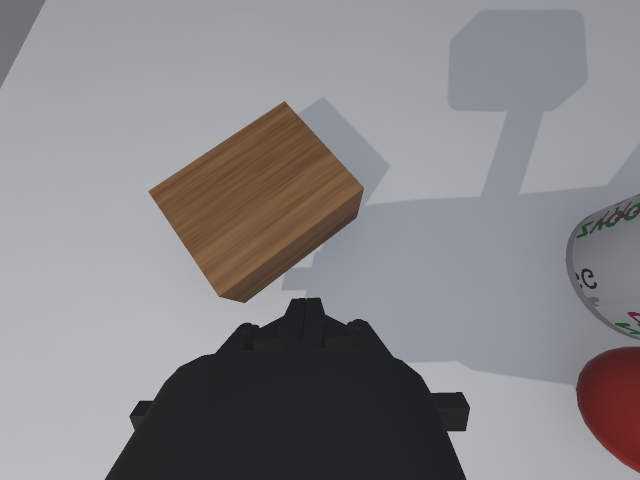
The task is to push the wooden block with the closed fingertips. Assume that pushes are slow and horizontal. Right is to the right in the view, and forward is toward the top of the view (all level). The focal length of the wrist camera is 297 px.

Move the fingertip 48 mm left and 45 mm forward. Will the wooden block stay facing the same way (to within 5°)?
No
